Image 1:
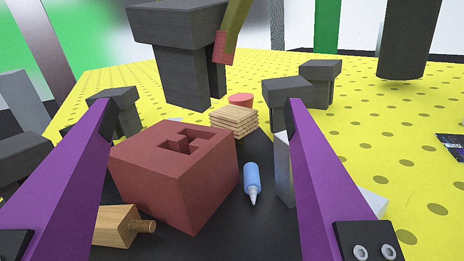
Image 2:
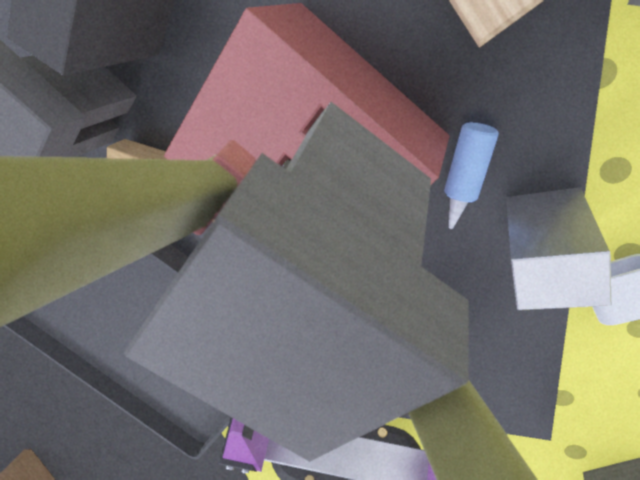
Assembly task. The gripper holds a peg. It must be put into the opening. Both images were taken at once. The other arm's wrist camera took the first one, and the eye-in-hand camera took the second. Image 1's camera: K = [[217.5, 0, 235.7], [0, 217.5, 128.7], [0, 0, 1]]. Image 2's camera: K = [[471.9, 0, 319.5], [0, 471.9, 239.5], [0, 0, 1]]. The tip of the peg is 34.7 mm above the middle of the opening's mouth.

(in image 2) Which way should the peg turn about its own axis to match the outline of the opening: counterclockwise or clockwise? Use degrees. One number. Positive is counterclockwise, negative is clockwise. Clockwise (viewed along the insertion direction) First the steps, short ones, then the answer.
Across its leading end, its midline runs from [297, 146] to [391, 215]
Matched to the opening, that would run from [297, 146] to [391, 215]
So it's rolled about 0°
Final answer: 0
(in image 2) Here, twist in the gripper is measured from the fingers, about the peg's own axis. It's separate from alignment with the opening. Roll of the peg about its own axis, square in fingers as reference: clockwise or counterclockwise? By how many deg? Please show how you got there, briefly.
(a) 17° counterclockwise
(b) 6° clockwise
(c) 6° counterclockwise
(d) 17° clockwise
Across its leading end, its midline runs from [297, 146] to [391, 215]
Square in the fingers, that would run from [300, 142] to [387, 218]
So it's rolled about 6° counterclockwise
Final answer: c
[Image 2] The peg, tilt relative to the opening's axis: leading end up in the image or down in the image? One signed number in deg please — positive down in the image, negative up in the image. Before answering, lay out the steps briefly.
Leading end at [345, 181]
50 mm back along its center line: [307, 282]
If it were straight, that would be at [294, 252]
The difference has a component of 30.4 px down in the image
At about 3.37 px/mm, that's 30.4 / 3.37 = 9.0 mm
Its tail end leans asin(9.0 / 50) = 10° that way, so its leading end points up in the image
Final answer: -10
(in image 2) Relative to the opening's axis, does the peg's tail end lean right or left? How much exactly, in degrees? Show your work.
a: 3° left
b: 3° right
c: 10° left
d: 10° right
Leading end at [345, 181]
50 mm back along its center line: [307, 282]
If it were straight, that would be at [294, 252]
The difference has a component of 11.4 px right
At about 3.78 px/mm, that's 11.4 / 3.78 = 3.0 mm
Its tail end leans asin(3.0 / 50) = 3° that way, so its leading end points left
Final answer: b
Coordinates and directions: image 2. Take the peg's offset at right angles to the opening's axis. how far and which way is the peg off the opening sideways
15.8 mm right
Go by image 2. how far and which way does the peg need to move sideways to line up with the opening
15.8 mm left
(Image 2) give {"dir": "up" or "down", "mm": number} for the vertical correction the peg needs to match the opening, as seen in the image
{"dir": "down", "mm": 11.9}
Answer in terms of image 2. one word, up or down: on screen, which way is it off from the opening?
up
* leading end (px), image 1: [197, 98]
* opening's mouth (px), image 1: [187, 139]
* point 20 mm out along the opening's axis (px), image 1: [182, 120]
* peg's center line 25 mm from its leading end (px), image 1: [193, 72]
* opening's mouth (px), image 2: [329, 175]
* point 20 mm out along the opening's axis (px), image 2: [314, 193]
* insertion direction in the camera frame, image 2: [0.30, -0.45, 0.84]
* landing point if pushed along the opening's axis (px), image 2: [367, 151]
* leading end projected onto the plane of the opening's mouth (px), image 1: [204, 131]
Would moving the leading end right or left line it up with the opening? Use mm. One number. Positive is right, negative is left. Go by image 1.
-17.3
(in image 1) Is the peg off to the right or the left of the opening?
It's off to the right.
